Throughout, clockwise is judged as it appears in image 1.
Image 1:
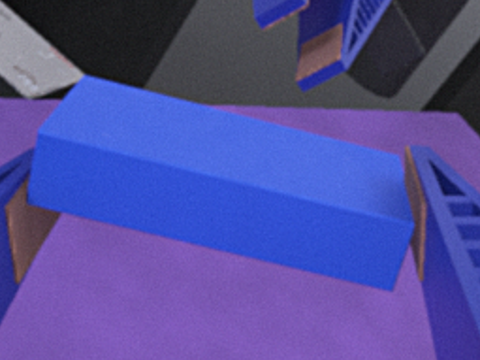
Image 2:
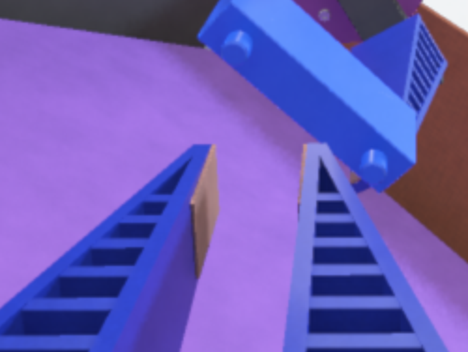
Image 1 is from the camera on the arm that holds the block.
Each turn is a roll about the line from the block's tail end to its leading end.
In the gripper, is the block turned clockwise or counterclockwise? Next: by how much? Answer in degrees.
15.7° clockwise
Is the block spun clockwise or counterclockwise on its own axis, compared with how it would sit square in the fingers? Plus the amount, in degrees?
15.7° clockwise
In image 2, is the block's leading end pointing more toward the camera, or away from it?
Toward
